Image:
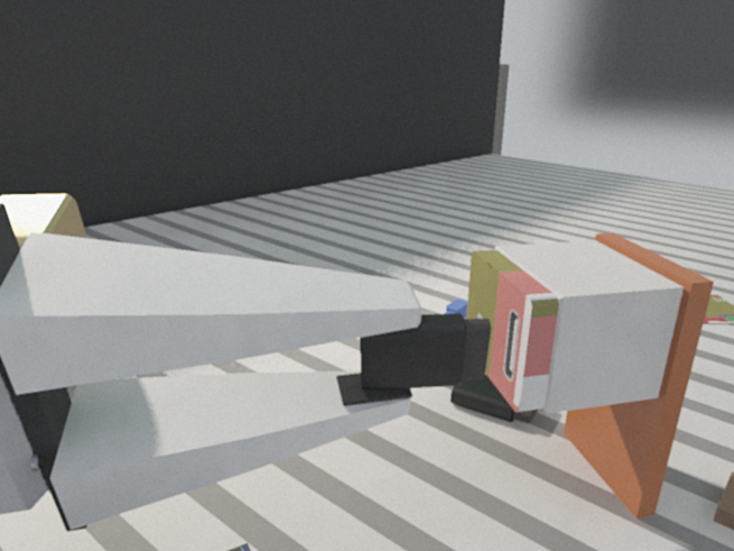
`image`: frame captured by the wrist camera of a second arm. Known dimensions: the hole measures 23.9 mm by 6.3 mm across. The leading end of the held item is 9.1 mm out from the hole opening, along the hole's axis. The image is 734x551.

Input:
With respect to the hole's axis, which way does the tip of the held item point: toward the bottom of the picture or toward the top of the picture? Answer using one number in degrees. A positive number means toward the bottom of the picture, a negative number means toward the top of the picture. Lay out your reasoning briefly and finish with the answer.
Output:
Tip at [486, 349]
30 mm back along its center line: [395, 353]
If it were straight, that would be at [398, 358]
The difference has a component of 5.3 px toward the top of the picture
At about 3.14 px/mm, that's 5.3 / 3.14 = 1.7 mm
Its back end leans asin(1.7 / 30) = 3° that way, so its tip points toward the bottom of the picture
Answer: 3

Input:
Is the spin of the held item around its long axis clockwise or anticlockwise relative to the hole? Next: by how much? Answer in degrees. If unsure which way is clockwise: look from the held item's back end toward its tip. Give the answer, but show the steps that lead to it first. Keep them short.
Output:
Across its tip, its midline runs from [482, 375] to [490, 320]
Matched to the hole, that would run from [484, 379] to [488, 317]
So it's rolled about 12° clockwise
Answer: Clockwise, 12°

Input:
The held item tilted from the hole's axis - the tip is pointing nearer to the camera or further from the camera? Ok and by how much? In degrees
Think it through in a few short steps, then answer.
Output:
Tip at [486, 349]
30 mm back along its center line: [395, 353]
If it were straight, that would be at [398, 358]
The difference has a component of 3.3 px further from the camera
At about 0.7 px/mm, that's 3.3 / 0.7 = 4.7 mm
Its back end leans asin(4.7 / 30) = 9° that way, so its tip points nearer to the camera
Answer: Nearer, 9°

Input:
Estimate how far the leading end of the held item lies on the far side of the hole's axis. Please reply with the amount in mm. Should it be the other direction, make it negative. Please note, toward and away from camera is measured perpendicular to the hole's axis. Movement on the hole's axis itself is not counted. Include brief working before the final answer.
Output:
Tip at [486, 349], hole at [511, 345]
Gap along the axis ≈ 9.1 mm
Pushed straight in, it lands at [511, 346]
Its miss has a component of 0.1 px further from the camera
Scale that way ≈ 1.24 px/mm
Offset = 0.1 / 1.24 = 0.1 mm
Answer: 0.1

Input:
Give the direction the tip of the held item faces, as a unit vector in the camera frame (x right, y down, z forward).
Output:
[0.99, -0.04, 0.12]

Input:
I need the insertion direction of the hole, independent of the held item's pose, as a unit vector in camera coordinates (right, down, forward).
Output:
[0.96, -0.08, 0.28]

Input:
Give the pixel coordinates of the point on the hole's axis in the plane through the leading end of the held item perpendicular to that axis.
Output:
[486, 348]
